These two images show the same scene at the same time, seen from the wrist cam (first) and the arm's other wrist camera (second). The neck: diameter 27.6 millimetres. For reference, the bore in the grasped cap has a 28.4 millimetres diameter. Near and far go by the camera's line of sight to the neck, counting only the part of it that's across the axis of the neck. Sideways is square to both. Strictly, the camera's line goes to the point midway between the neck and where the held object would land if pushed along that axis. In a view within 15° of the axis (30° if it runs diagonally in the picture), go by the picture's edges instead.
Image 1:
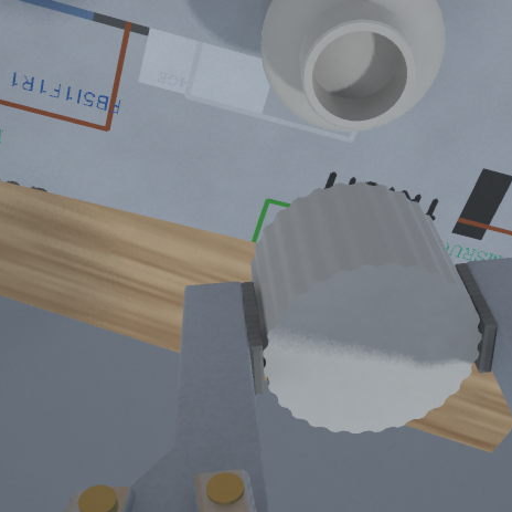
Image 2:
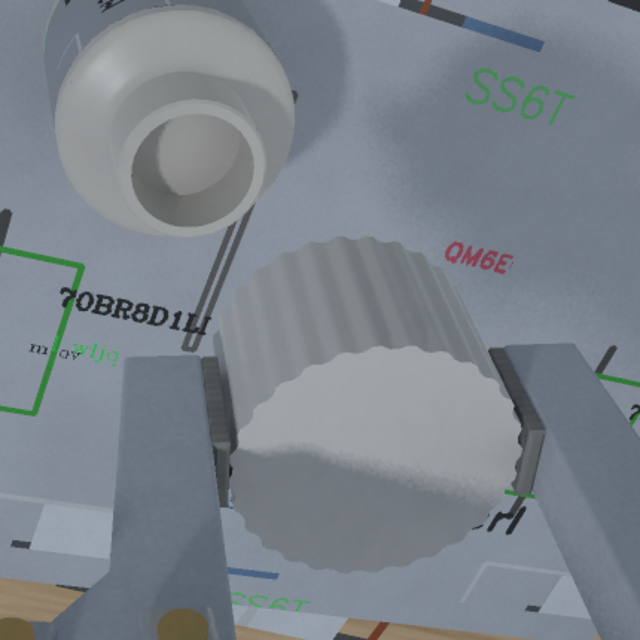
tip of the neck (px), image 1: (359, 77)
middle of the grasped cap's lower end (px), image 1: (346, 266)
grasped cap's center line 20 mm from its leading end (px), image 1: (367, 338)
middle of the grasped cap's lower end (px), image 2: (340, 349)
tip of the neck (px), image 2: (193, 172)
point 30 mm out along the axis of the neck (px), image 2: (223, 253)
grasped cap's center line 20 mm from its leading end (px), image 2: (369, 446)
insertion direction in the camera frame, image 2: [-0.19, -0.56, 0.81]
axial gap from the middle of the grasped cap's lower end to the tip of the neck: 68.4 mm
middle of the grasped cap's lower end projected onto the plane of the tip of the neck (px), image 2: (239, 136)
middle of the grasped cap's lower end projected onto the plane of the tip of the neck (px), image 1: (324, 104)
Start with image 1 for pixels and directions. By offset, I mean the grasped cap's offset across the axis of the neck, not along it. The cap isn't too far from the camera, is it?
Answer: Yes, it is.
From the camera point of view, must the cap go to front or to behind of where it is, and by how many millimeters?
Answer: To front, 4.9 mm
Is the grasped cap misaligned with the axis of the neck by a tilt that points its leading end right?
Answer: no
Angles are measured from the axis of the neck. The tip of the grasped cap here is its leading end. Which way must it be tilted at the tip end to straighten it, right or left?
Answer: right
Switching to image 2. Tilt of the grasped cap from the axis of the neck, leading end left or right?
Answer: right
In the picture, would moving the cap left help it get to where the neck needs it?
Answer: Yes
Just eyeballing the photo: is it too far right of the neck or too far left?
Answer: It's too far right.
